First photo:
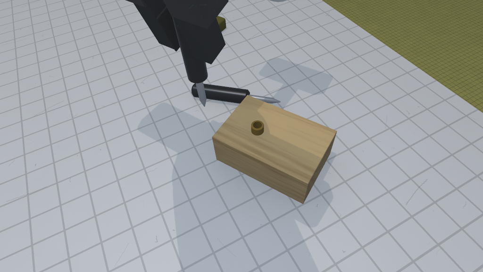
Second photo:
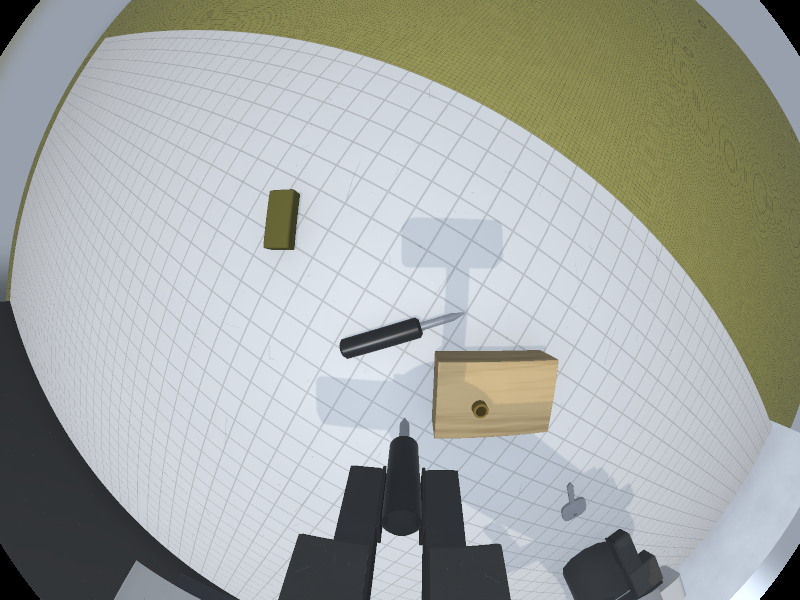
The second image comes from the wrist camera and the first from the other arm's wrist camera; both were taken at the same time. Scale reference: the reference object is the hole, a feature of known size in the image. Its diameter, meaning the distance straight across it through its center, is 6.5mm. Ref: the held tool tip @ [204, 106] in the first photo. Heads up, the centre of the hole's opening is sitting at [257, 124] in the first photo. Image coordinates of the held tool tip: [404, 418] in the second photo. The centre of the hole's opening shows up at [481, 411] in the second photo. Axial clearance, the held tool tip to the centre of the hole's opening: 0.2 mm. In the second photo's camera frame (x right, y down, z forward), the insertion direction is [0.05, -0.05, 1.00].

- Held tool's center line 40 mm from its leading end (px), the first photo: [195, 66]
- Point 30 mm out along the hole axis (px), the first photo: [257, 95]
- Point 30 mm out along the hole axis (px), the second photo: [493, 435]
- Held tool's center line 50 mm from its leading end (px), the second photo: [403, 470]
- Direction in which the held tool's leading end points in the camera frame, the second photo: [0.03, -0.08, 1.00]
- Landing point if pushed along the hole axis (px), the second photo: [404, 418]
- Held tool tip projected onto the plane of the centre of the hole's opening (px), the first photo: [204, 106]
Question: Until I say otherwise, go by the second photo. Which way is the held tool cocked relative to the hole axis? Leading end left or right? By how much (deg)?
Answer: Left, 1°
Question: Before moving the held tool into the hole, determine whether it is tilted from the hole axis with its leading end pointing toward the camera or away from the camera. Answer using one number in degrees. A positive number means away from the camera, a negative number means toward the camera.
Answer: -2
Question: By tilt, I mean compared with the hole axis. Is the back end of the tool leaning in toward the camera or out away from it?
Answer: away
